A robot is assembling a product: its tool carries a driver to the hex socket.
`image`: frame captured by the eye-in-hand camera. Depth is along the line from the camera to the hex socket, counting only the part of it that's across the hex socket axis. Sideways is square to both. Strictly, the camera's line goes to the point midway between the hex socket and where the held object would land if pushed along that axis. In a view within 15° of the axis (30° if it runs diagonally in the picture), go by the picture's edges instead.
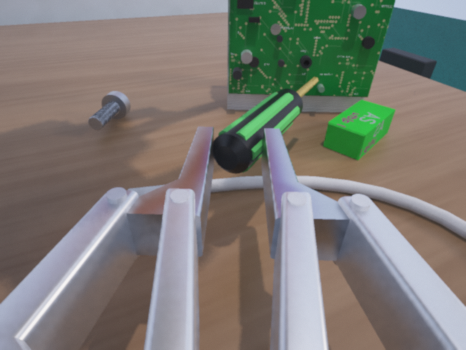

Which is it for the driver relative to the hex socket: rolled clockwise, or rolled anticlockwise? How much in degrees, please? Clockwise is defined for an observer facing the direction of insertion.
Can't tell exactly from this view: probably between 25° clockwise and 18° anticlockwise. I'd look again from closer, or from another side.

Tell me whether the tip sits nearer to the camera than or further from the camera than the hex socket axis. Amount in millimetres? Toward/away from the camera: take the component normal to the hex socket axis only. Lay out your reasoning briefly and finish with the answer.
Tip at (315, 80), hex socket at (306, 63)
Gap along the axis ≈ 39.6 mm
Pushed straight in, it lands at (304, 60)
Its miss has a component of 3.8 px nearer to the camera
Scale that way ≈ 1.4 px/mm
Offset = 3.8 / 1.4 = 2.7 mm
=> 2.7 mm nearer

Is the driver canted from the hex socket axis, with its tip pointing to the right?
yes

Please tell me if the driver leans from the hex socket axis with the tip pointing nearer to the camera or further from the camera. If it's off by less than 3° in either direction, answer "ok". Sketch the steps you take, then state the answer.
Tip at (315, 80)
50 mm back along its center line: (284, 107)
If it were straight, that would be at (336, 118)
The difference has a component of 30.0 px nearer to the camera
At about 1.95 px/mm, that's 30.0 / 1.95 = 15.4 mm
Its back end leans asin(15.4 / 50) = 18° that way, so its tip points further from the camera
=> further
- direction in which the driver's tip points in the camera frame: [0.48, -0.48, 0.74]
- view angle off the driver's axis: 21°
